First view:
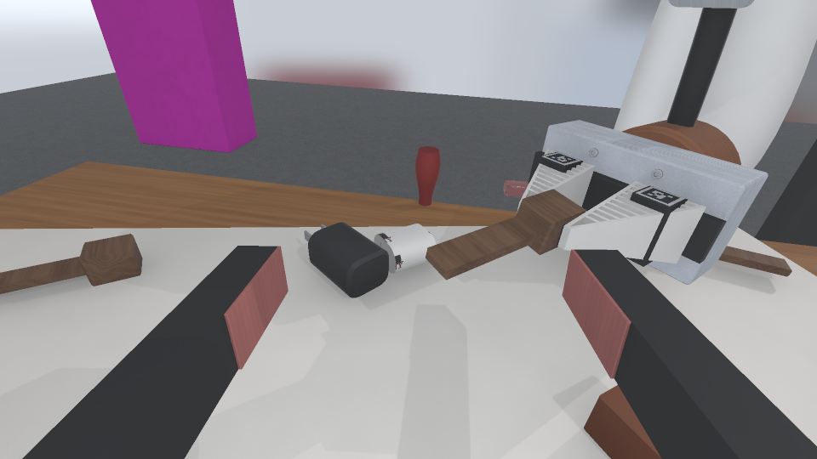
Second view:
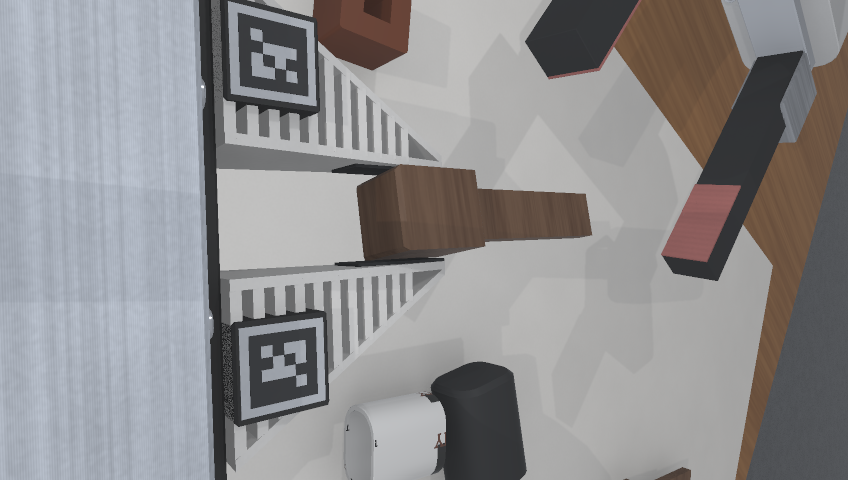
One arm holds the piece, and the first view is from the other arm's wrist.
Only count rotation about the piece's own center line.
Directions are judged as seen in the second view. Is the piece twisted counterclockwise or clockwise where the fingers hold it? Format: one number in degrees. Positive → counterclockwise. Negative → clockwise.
9

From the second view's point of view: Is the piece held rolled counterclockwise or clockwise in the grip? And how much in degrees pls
counterclockwise, 9°

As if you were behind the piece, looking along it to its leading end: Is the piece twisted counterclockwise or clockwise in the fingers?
counterclockwise

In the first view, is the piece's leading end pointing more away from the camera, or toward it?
toward

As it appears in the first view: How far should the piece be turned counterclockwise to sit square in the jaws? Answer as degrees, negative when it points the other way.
9
